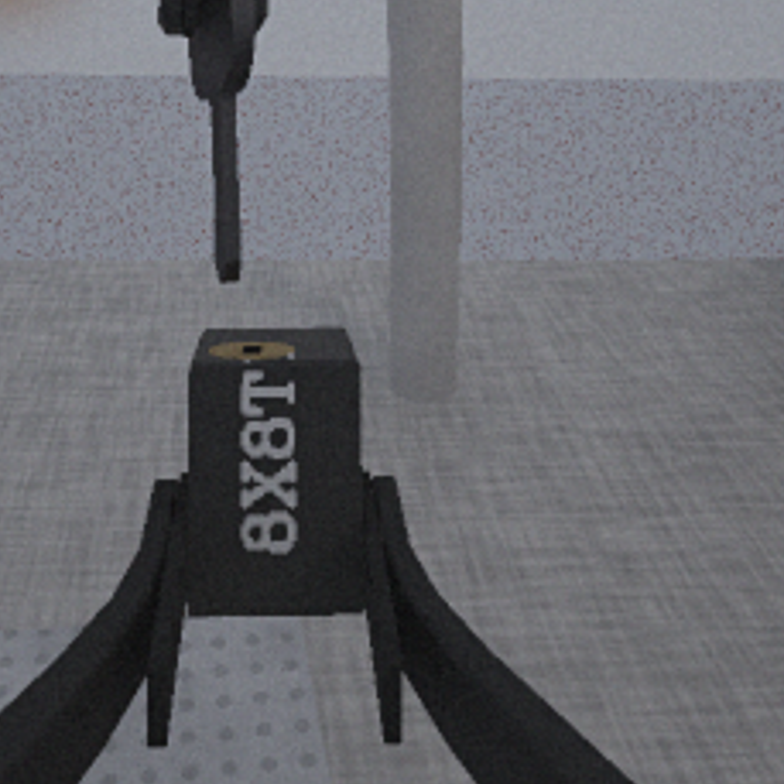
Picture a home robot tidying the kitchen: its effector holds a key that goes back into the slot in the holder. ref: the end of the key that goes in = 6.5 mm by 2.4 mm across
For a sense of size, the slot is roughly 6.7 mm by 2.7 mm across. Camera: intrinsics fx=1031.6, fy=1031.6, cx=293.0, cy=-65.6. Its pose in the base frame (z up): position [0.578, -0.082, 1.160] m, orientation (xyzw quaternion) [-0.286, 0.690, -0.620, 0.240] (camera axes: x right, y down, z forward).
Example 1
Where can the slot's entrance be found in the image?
[251, 350]
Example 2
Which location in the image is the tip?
[228, 282]
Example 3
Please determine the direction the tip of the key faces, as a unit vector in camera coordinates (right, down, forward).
[0.06, 0.96, -0.27]
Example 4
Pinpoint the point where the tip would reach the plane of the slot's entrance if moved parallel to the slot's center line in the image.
[228, 350]
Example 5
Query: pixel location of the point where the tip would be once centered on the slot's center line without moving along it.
[252, 282]
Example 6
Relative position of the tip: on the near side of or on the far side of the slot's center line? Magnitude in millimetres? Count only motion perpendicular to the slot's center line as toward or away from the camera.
Can't tell exactly from this view: probably between 4.0 mm to the near side and 7.0 mm to the far side. A closer look or another angle would help.
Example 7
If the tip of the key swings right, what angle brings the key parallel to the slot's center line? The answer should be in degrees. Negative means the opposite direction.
-2.7
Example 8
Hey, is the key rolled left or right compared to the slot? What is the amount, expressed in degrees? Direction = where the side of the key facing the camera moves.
Can't tell exactly from this view: somewhere between 11.0 degrees right and 47.0 degrees right. A closer look or another angle would help.
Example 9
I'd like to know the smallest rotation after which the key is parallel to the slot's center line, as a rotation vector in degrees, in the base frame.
[-1, -5, -1]
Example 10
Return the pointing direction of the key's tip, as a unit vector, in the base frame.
[-0.32, 0.22, -0.92]
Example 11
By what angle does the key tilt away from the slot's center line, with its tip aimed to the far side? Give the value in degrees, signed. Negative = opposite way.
-4.4
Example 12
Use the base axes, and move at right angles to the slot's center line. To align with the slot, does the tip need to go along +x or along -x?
-x
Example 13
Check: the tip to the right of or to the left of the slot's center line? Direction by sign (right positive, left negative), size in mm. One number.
-3.4
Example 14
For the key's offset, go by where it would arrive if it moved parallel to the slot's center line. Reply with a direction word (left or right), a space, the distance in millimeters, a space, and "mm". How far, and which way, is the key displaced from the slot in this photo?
left 3.4 mm
